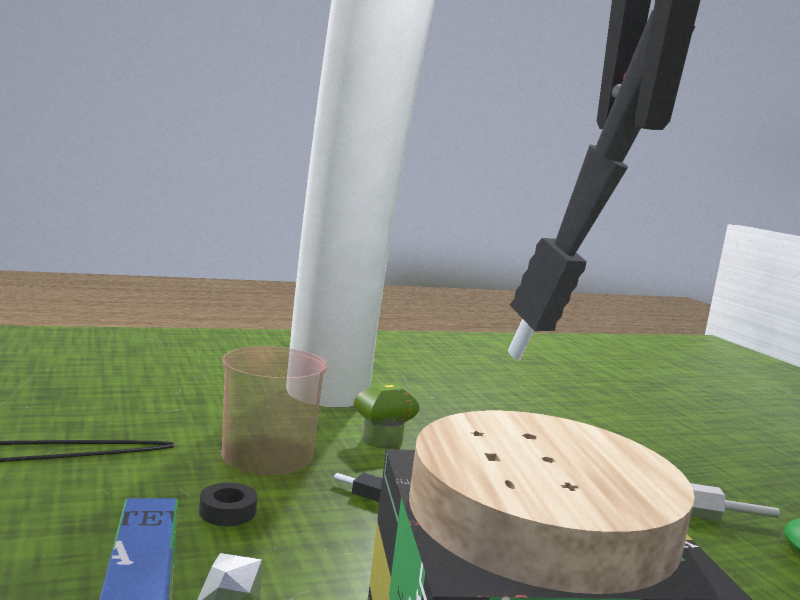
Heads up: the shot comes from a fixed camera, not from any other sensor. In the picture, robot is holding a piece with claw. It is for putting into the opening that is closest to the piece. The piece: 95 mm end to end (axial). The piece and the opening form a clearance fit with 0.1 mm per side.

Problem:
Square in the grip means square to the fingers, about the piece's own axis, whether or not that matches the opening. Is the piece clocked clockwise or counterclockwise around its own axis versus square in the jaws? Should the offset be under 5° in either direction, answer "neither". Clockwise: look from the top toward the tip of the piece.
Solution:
Counterclockwise

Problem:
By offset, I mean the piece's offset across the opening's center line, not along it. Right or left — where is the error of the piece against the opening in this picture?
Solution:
Left

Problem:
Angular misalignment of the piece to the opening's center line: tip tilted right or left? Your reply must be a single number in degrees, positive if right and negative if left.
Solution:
-14

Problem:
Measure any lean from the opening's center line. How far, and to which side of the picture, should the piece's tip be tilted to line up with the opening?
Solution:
14° to the right

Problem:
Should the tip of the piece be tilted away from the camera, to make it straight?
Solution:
No

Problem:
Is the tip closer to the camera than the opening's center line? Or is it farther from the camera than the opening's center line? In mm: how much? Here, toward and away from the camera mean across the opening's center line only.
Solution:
Closer, 4.1 mm

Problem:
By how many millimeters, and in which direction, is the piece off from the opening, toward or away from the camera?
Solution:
4.1 mm toward the camera

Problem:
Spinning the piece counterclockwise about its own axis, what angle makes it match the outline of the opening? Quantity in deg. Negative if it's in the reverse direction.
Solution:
-22

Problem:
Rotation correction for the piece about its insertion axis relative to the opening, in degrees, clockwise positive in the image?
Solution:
+22

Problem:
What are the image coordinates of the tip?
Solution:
(513, 355)

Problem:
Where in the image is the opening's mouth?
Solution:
(509, 484)

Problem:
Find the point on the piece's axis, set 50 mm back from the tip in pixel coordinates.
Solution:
(588, 198)

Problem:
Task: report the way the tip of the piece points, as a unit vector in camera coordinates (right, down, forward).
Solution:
[-0.30, 0.83, 0.47]

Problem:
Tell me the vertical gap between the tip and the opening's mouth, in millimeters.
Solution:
40.7 mm

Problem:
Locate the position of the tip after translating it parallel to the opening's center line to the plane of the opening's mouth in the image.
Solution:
(493, 487)
